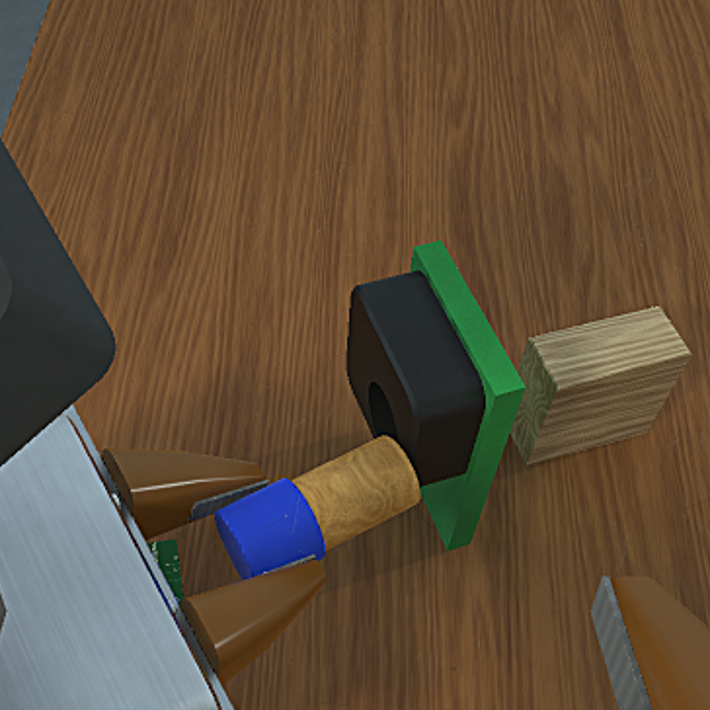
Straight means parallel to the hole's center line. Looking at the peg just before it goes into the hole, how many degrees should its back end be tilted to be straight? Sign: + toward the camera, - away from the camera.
-5°

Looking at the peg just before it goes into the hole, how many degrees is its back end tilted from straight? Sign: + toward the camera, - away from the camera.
+5°

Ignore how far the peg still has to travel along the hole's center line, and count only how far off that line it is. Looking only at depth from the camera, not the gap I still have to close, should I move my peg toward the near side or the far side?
Toward the far side.

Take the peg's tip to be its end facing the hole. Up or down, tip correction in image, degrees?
Down 10°

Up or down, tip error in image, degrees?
Up 10°

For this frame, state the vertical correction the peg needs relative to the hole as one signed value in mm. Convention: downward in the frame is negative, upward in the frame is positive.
+16.3 mm

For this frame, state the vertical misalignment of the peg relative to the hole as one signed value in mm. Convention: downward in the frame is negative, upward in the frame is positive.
-16.3 mm
